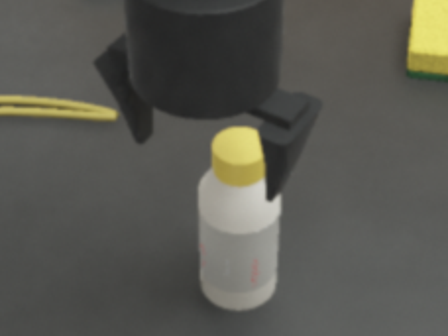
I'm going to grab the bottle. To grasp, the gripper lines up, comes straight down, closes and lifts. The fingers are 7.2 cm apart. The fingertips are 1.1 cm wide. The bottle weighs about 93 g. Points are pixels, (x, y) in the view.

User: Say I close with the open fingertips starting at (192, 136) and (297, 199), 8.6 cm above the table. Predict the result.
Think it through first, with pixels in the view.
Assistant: Way in: clear.
The fingers overlap it by 1.8 cm from their tips.
Width at the pads: 2.8 cm
Once gripped, the pads press on it about 15° from head-on.
Weight: about 93 g
Center of mass: (239, 226), 0.4 cm horizontally from the middle of where it's gripped
The pads can hold that.
Answer: It's held firmly, and lifts cleanly.
